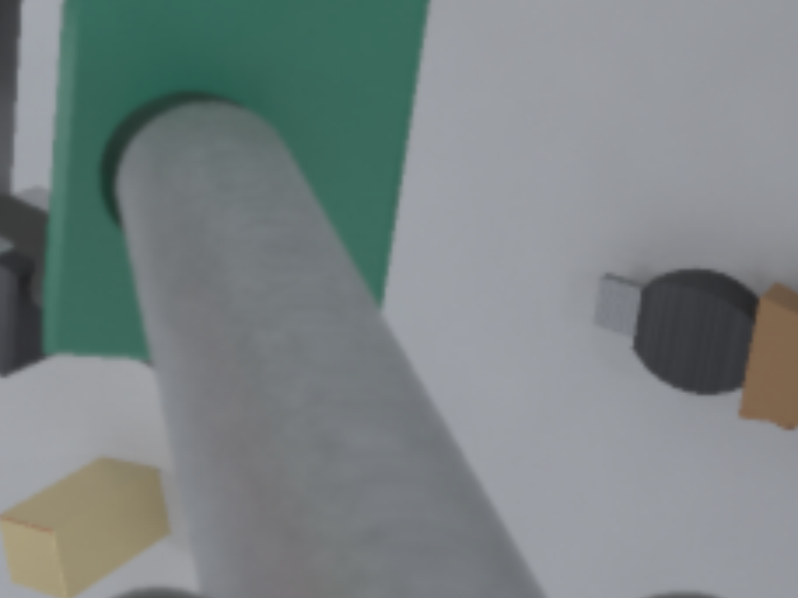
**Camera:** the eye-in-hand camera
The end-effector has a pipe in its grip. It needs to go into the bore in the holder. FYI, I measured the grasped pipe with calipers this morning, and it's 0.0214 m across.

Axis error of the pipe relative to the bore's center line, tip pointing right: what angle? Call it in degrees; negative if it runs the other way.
-1
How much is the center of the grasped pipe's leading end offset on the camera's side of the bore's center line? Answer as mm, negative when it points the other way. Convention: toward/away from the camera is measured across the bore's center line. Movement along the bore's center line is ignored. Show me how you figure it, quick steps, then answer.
Tip at (204, 184), bore at (188, 176)
Gap along the axis ≈ 7.0 mm
Pushed straight in, it lands at (197, 163)
Its miss has a component of 9.5 px closer to the camera
Scale that way ≈ 7.28 px/mm
Offset = 9.5 / 7.28 = 1.3 mm
Answer: 1.3
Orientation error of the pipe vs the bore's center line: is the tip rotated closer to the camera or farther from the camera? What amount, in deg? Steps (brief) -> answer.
Tip at (204, 184)
50 mm back along its center line: (301, 439)
If it were straight, that would be at (279, 415)
The difference has a component of 29.4 px farther from the camera
At about 10.72 px/mm, that's 29.4 / 10.72 = 2.7 mm
Its rear end leans asin(2.7 / 50) = 3° that way, so its tip points closer to the camera
Answer: 3° closer
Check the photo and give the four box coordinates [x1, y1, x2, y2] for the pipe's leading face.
[117, 102, 292, 261]
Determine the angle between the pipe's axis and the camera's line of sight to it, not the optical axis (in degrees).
26
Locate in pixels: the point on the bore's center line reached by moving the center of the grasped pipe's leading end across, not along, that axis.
(194, 197)
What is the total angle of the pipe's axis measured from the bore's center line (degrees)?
3
